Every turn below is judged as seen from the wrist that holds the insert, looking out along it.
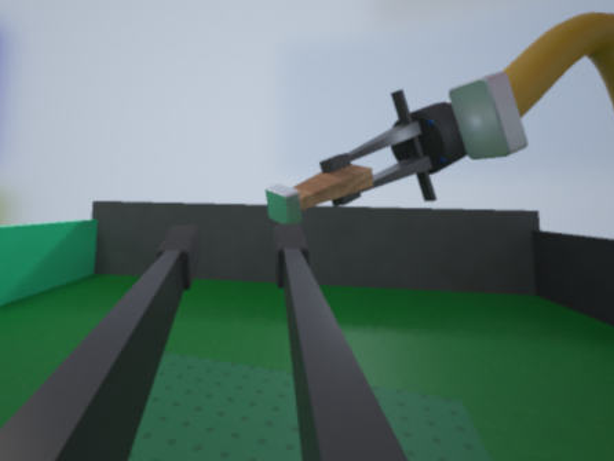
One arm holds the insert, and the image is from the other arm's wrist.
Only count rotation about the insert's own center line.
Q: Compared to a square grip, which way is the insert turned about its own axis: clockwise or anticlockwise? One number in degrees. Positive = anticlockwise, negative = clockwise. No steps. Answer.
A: 17
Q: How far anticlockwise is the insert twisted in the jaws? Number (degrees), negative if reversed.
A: 17
